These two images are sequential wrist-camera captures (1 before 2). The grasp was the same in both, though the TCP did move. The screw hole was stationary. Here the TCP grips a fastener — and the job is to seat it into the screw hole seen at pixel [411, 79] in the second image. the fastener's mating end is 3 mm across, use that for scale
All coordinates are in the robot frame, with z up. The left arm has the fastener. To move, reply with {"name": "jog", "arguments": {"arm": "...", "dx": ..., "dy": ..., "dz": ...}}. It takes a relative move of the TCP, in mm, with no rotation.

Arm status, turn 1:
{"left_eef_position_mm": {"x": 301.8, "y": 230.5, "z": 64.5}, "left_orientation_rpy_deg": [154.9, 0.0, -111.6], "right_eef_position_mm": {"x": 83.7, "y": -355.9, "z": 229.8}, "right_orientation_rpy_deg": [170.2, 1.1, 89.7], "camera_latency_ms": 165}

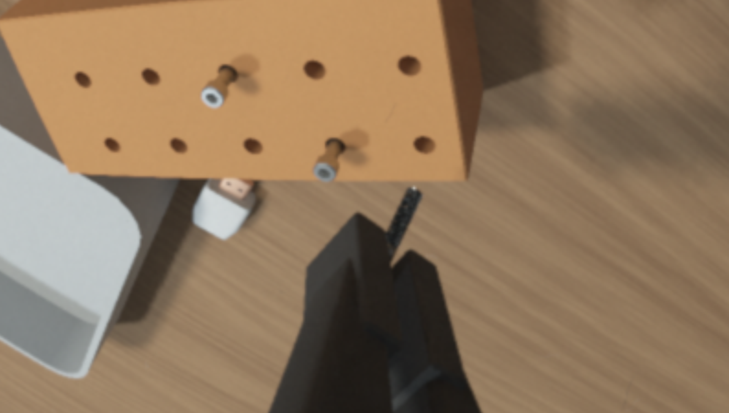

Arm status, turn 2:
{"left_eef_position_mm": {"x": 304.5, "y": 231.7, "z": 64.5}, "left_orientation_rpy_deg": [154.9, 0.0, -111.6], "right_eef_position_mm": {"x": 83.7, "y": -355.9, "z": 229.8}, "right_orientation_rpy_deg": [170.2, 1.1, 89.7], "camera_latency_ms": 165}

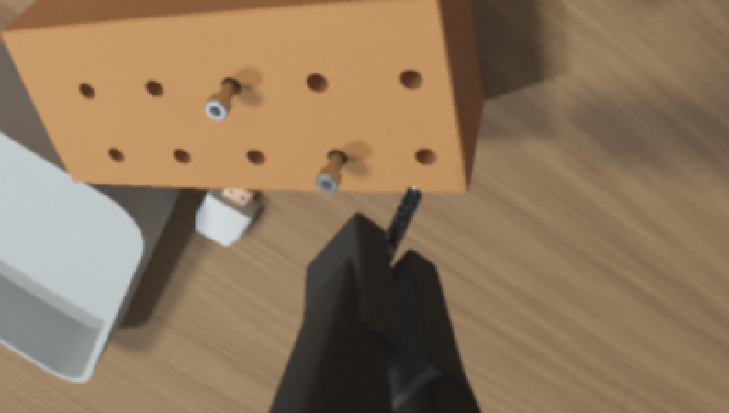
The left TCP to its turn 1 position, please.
{"name": "jog", "arguments": {"arm": "left", "dx": -2.7, "dy": -1.2, "dz": 0.0}}

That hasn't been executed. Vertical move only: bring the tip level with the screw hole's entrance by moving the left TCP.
{"name": "jog", "arguments": {"arm": "left", "dx": 0.0, "dy": 0.0, "dz": -21.6}}

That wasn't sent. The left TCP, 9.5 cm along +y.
{"name": "jog", "arguments": {"arm": "left", "dx": 0.0, "dy": 95.0, "dz": 0.0}}
